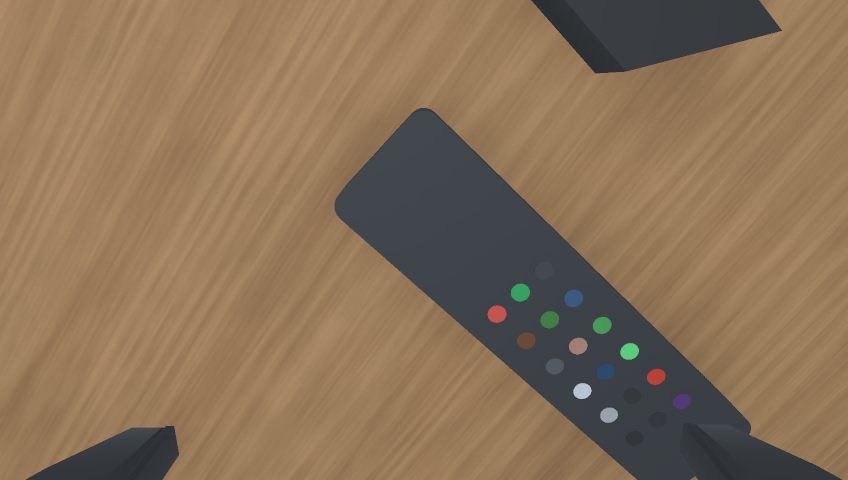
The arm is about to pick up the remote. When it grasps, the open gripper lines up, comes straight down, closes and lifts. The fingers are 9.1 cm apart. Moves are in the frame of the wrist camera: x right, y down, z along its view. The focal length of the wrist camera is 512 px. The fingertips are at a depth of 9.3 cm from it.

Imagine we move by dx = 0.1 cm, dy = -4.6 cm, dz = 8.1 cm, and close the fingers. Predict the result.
The fingers miss it, and close on air.
